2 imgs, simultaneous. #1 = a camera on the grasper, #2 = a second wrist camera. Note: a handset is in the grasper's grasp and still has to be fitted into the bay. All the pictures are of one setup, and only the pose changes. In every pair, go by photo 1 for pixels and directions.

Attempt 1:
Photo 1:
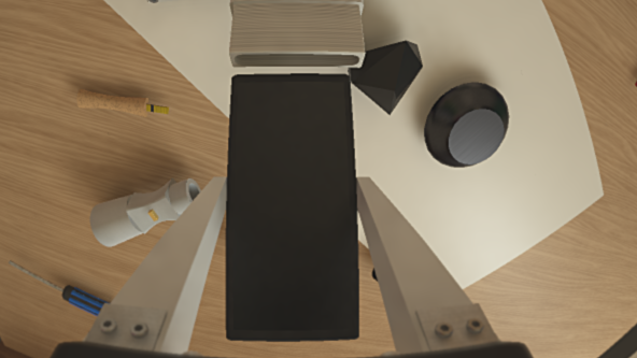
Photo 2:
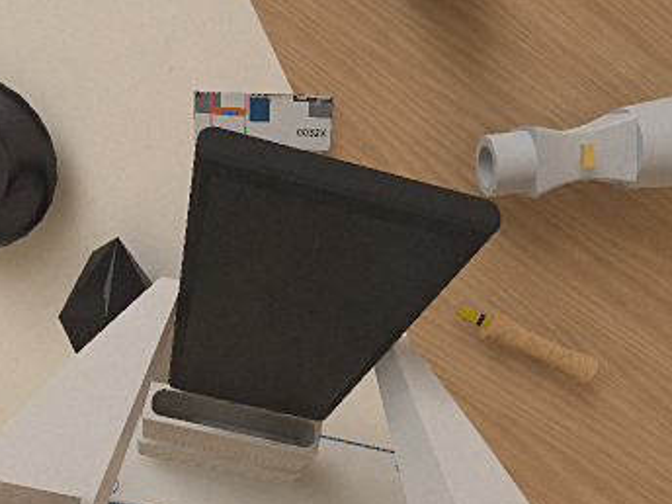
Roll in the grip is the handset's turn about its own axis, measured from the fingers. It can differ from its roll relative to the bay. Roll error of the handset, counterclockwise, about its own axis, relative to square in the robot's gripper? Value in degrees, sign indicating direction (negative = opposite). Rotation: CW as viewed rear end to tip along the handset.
0
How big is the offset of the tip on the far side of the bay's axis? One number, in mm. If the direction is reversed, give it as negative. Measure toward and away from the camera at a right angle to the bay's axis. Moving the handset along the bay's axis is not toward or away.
+7
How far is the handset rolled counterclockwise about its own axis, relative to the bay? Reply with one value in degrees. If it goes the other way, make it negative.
0
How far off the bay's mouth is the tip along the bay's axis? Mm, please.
5 mm

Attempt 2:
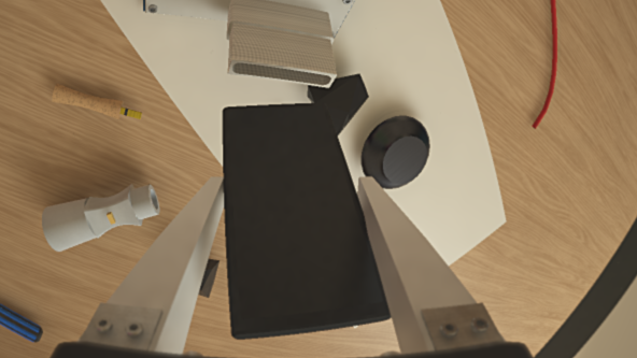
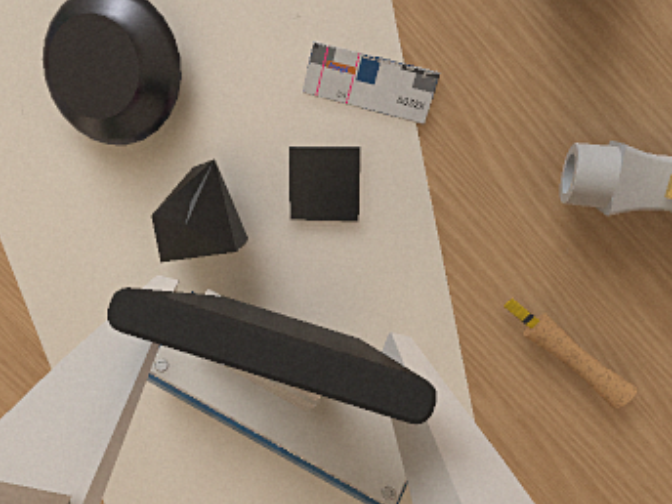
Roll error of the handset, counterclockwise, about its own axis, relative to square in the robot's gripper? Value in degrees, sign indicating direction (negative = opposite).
-3
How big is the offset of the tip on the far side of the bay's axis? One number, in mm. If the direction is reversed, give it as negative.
0
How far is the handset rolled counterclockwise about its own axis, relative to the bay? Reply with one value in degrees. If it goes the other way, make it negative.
+12
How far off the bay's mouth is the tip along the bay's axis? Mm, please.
24 mm

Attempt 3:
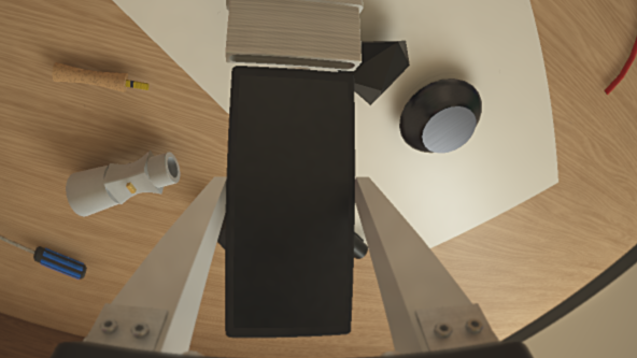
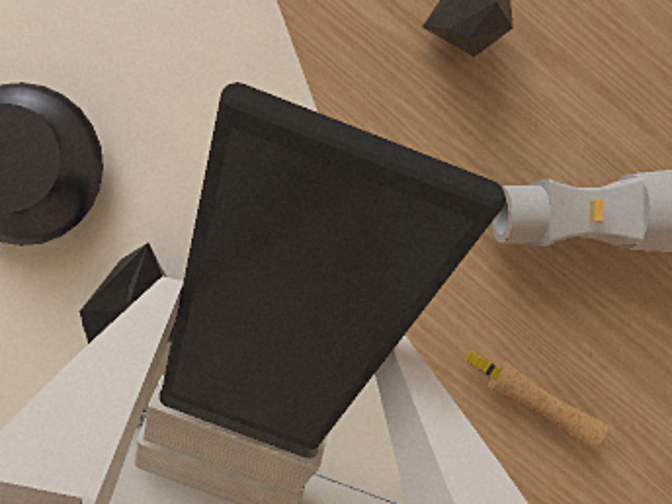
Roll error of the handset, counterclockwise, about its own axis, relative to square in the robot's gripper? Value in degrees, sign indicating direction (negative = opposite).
-8
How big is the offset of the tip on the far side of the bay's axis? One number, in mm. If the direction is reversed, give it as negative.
0
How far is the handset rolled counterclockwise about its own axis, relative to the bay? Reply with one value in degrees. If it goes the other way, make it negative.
0
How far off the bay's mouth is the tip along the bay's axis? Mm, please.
4 mm
